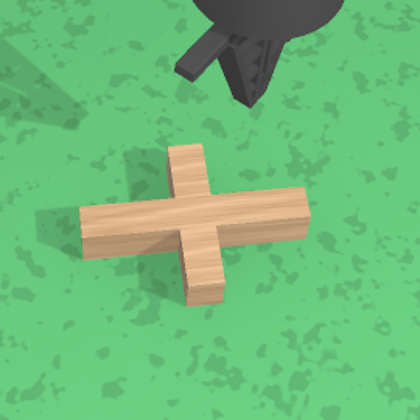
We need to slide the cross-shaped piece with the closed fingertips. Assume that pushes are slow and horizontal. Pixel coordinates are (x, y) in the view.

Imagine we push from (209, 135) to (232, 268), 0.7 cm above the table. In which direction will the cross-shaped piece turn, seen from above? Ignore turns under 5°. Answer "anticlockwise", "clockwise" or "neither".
clockwise
